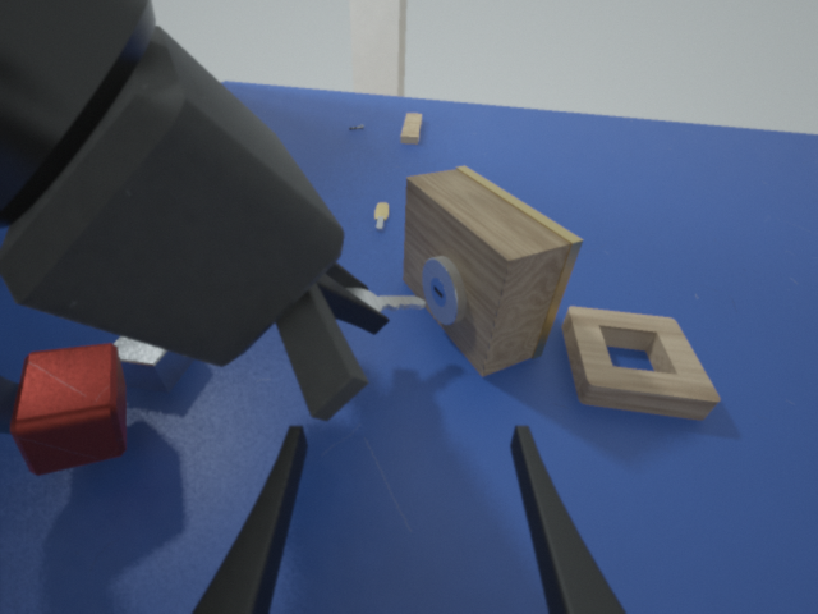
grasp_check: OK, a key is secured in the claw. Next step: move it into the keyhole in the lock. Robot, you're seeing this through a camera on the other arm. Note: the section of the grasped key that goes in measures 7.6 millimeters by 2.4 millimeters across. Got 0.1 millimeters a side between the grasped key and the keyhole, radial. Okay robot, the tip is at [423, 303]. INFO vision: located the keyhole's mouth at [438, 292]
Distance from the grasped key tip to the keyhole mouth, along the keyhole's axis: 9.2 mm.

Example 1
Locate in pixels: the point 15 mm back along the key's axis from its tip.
[392, 304]
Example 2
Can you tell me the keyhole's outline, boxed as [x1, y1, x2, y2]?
[433, 285, 442, 299]
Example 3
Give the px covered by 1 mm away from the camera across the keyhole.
1.0
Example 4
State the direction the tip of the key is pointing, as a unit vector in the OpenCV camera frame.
[0.88, -0.01, 0.48]
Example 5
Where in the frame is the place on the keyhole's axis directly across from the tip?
[420, 297]
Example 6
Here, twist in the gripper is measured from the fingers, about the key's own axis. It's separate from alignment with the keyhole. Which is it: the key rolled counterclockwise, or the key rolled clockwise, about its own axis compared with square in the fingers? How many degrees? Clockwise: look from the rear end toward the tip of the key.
Can't tell exactly from this view: somewhere between 11° clockwise and 23° counterclockwise. I'd look again from closer, or from another side.
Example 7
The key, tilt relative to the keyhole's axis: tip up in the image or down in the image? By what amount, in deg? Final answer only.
13° down
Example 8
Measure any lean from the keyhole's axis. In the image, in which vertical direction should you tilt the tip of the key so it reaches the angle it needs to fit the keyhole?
Up
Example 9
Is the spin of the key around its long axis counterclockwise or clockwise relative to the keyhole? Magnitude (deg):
Hard to tell from this view: probably between 7° clockwise and 27° counterclockwise. A closer look or another angle would help.
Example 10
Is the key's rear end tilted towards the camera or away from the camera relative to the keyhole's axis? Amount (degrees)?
8° towards
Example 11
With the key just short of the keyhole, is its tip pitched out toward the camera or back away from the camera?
Back away from the camera
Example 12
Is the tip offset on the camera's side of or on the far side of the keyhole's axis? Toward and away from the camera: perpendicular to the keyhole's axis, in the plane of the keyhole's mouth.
Camera's side
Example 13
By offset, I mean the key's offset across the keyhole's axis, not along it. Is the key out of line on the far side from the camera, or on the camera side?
On the camera side, 2.1 mm.
